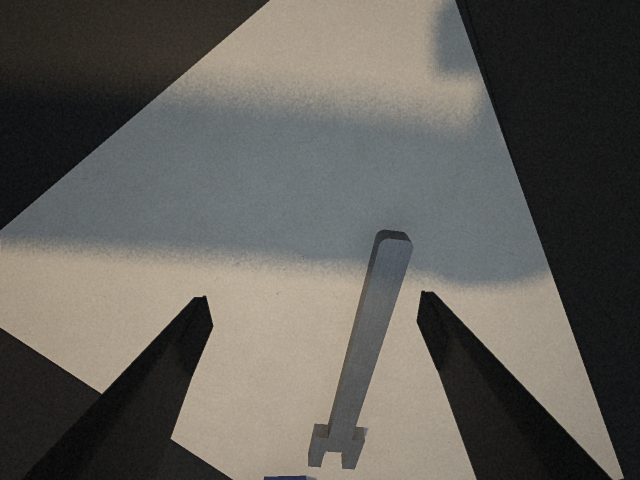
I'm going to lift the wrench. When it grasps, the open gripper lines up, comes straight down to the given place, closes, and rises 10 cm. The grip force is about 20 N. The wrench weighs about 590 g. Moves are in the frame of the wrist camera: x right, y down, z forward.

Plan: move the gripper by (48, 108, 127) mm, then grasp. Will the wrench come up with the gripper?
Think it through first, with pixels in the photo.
Open fingertips: (320, 403) and (426, 400)
Their height above the table: 8 mm
Way in: clear.
The fingers overlap it by 5 mm from their tips.
Width at the pads: 21 mm
Once gripped, the pads press on it head-on.
Weight: about 590 g
Center of mass: (353, 384), 21 mm horizontally from the middle of where it's gripped
The pads can hold that.
Answer: Yes
